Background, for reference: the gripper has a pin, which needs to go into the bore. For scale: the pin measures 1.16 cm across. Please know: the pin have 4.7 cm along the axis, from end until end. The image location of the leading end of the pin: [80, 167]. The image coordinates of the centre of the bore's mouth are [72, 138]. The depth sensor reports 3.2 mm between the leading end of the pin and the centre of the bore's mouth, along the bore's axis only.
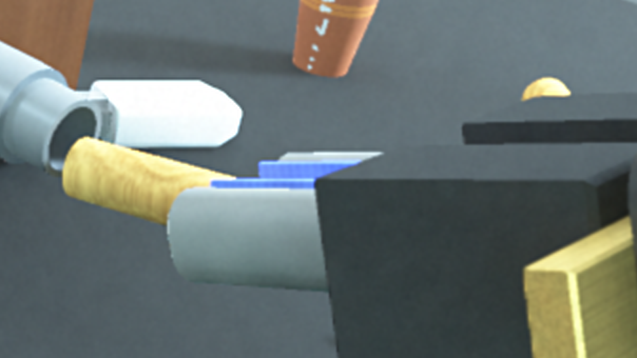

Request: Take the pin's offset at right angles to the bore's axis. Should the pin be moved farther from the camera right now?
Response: No
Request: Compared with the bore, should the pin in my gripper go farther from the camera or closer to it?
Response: It should go closer to the camera.
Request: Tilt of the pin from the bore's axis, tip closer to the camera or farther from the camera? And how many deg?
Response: 1° closer
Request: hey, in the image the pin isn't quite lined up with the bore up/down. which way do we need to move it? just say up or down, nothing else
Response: up
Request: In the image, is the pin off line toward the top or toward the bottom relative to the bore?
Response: Toward the bottom
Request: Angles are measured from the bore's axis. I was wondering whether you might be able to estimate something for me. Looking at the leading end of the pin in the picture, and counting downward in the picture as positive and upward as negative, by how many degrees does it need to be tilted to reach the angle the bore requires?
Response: -11°
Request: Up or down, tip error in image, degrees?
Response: Down 11°
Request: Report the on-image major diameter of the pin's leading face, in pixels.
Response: 61
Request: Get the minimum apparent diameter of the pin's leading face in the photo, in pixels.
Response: 33
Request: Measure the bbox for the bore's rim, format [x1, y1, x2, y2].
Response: [48, 106, 96, 170]
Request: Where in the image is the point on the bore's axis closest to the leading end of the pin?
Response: [85, 145]
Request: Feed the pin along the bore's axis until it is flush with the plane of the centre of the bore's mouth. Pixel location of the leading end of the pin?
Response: [68, 160]
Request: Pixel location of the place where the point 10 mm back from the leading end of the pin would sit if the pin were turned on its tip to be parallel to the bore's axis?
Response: [120, 190]
